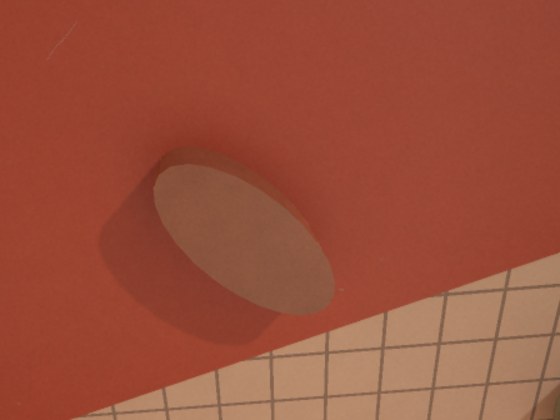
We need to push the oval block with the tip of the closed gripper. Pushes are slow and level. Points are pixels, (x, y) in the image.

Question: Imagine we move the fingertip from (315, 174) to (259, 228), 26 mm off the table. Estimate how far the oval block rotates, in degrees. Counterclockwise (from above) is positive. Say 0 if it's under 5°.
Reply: 0
